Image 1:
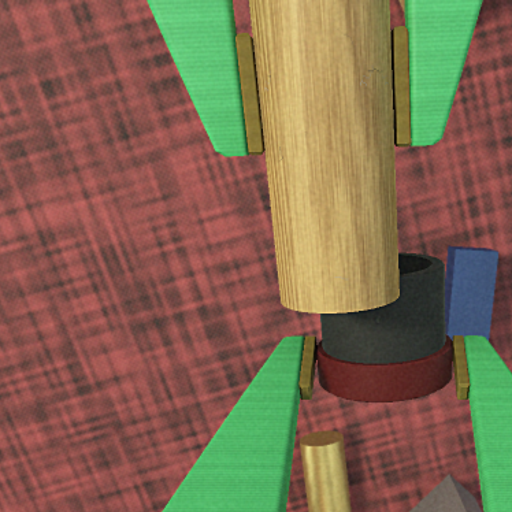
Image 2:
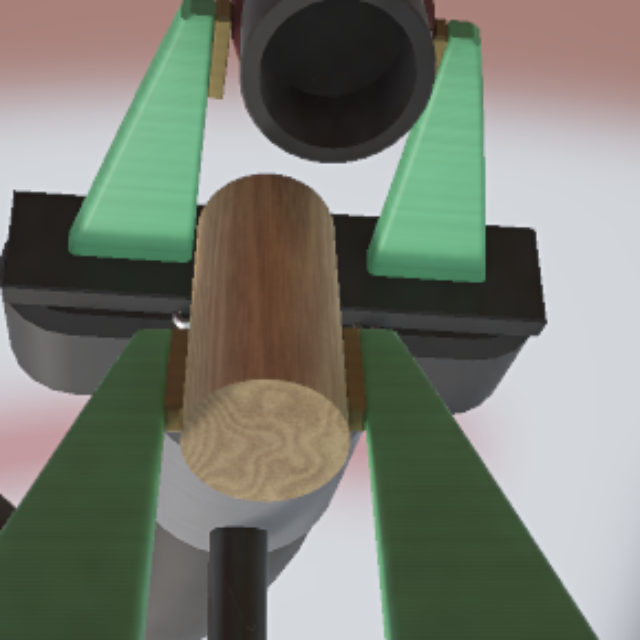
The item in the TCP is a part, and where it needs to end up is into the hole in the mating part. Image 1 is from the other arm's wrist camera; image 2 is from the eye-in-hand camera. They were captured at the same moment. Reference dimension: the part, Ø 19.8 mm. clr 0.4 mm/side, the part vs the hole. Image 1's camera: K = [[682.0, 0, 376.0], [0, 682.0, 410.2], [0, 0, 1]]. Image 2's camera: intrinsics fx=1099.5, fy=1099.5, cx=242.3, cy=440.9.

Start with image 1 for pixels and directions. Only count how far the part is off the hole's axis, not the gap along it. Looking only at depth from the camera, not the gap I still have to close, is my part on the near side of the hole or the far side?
It's on the near side.
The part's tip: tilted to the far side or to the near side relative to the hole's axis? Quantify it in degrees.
0°
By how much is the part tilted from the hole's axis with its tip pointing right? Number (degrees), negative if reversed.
0
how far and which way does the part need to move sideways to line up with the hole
8 mm right
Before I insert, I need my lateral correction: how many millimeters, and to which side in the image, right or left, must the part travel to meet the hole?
8 mm, right
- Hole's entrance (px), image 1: [380, 264]
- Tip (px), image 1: [340, 296]
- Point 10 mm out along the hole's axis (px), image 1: [378, 213]
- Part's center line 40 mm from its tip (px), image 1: [321, 23]
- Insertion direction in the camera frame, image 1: [0.05, 0.91, 0.40]
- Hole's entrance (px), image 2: [337, 77]
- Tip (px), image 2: [265, 233]
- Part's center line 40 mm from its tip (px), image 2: [265, 420]
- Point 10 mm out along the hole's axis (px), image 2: [341, 113]
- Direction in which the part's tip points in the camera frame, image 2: [0.02, -0.69, 0.72]
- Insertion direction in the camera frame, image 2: [0.02, -0.69, 0.72]
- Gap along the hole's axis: 0 mm
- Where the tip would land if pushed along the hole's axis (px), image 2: [265, 233]
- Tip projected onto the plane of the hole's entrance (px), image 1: [340, 297]
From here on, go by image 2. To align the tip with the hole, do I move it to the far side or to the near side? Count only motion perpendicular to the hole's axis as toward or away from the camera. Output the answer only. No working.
Near side
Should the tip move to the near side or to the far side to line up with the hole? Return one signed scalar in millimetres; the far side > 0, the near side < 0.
-23
